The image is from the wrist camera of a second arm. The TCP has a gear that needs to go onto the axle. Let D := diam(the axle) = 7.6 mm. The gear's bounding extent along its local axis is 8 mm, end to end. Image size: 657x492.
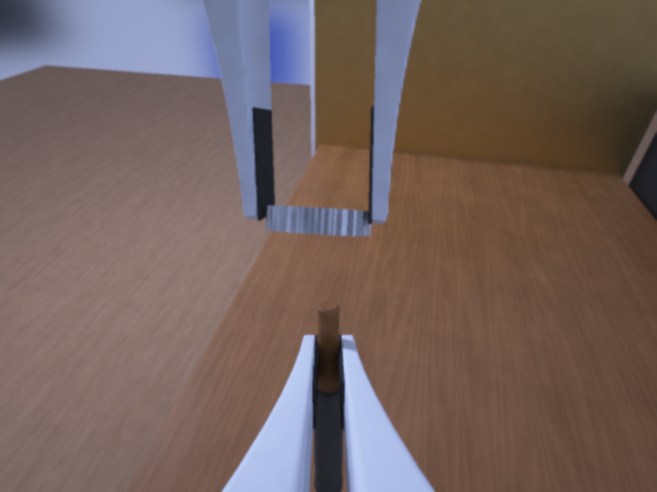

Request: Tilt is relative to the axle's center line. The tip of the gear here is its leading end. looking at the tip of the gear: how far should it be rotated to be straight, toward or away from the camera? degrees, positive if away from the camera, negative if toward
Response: +18°

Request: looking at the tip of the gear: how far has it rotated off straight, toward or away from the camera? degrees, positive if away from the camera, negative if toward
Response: -18°

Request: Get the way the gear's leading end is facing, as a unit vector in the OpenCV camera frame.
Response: [-0.06, 1.00, 0.07]

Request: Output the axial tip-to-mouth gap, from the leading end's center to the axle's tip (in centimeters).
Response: 2.68

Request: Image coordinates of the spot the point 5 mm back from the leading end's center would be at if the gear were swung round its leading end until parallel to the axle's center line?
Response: (317, 217)

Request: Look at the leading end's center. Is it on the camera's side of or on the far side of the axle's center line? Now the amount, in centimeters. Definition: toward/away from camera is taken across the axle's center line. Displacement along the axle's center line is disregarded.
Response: 0.01 cm to the camera's side

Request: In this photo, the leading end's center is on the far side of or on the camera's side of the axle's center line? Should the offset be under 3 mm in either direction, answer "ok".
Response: ok

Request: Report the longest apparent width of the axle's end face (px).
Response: 17

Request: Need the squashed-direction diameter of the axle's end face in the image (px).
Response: 8

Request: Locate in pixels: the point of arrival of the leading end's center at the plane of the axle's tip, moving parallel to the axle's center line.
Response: (318, 305)

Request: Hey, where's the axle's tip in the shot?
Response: (328, 305)

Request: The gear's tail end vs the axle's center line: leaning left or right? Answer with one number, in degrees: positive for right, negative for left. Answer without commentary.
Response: 4

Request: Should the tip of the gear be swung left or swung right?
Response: It should be swung right.
